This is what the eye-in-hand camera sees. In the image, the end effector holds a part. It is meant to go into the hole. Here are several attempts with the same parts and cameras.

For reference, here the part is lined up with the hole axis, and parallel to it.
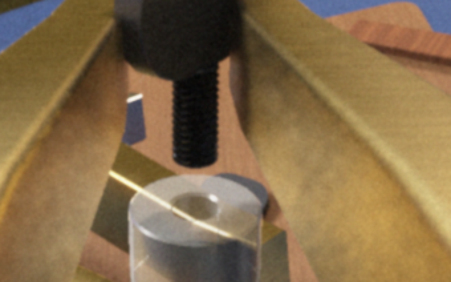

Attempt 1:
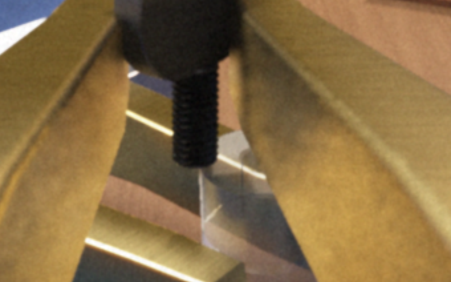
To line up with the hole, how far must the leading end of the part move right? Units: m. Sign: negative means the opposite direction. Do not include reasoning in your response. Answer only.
0.0120
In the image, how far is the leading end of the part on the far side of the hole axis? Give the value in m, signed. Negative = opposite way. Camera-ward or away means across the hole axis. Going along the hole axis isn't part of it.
-0.0028
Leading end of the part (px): [195, 158]
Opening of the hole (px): [265, 158]
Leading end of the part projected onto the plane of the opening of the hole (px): [195, 167]

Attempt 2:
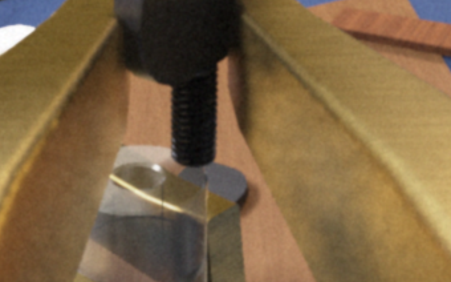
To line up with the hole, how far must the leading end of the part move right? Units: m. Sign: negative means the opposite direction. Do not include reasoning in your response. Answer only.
-0.0095
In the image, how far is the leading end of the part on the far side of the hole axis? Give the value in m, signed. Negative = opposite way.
0.0055
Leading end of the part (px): [193, 156]
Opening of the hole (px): [137, 175]
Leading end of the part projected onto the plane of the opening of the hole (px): [193, 159]

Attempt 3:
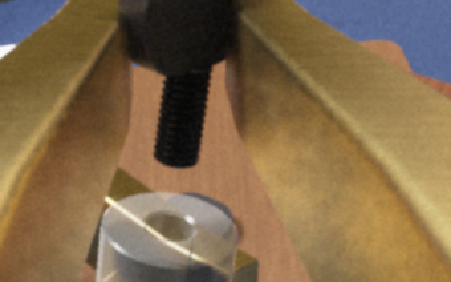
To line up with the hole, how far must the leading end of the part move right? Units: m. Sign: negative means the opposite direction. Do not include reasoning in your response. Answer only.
0.0005
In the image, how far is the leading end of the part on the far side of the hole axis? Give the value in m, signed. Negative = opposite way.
0.0035
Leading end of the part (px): [175, 158]
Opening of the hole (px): [170, 225]
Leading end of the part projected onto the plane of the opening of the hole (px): [169, 214]

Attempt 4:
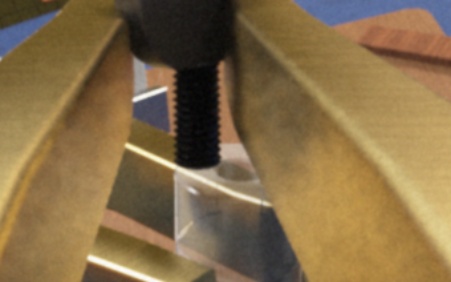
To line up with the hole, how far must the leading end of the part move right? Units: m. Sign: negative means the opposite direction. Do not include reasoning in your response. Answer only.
0.0072
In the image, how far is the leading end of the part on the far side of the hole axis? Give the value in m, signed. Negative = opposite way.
-0.0078
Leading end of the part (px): [197, 163]
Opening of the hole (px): [239, 169]
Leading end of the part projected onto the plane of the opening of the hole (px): [197, 189]

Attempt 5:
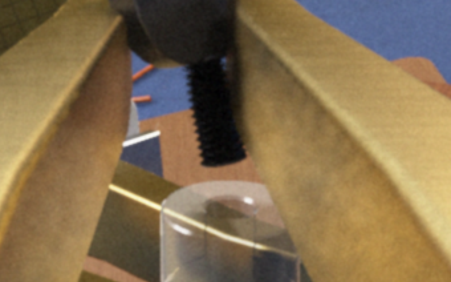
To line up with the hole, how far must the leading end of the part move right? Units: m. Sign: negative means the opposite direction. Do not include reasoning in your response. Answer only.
0.0010
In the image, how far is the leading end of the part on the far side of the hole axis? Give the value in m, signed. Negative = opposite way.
-0.0011
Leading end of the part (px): [224, 161]
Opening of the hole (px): [230, 206]
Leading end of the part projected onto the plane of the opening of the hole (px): [224, 209]

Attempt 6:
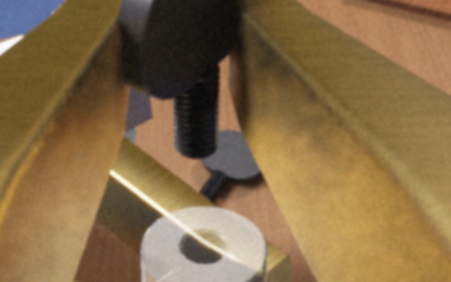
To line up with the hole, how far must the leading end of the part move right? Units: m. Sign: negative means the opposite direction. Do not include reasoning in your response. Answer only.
0.0014
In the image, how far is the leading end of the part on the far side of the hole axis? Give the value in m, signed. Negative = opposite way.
0.0049
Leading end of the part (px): [196, 145]
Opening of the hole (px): [204, 245]
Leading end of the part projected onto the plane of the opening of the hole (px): [196, 227]

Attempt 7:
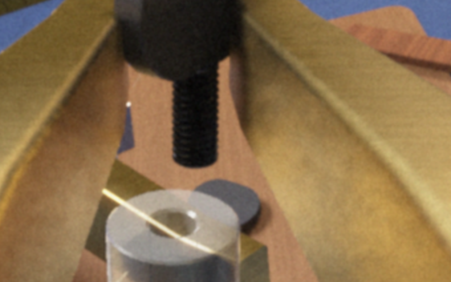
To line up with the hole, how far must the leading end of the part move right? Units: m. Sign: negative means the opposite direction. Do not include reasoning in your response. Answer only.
-0.0038
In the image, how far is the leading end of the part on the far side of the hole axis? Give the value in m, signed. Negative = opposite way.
0.0019
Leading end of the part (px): [195, 158]
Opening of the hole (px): [173, 222]
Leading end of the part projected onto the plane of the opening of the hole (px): [195, 216]
